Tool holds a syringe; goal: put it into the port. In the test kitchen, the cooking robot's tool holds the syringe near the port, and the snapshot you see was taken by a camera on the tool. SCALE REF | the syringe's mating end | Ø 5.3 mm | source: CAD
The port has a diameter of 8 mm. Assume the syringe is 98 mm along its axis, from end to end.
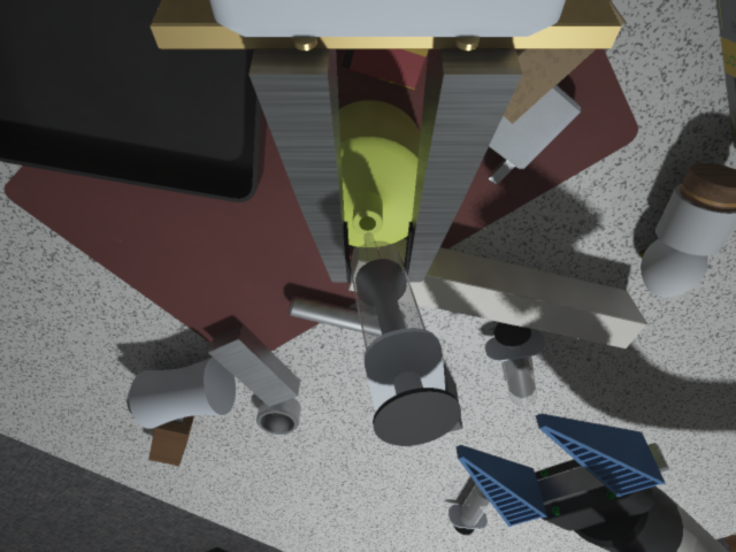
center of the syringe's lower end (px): (368, 236)
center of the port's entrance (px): (367, 223)
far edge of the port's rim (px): (367, 230)
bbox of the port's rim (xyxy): [359, 216, 376, 230]
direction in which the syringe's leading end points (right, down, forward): [-0.15, -0.62, 0.77]
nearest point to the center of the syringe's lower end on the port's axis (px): (367, 233)
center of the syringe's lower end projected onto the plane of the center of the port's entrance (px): (368, 226)
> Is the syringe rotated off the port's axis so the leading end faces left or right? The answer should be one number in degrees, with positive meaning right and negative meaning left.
-10
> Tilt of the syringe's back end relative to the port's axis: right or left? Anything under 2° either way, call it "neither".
right
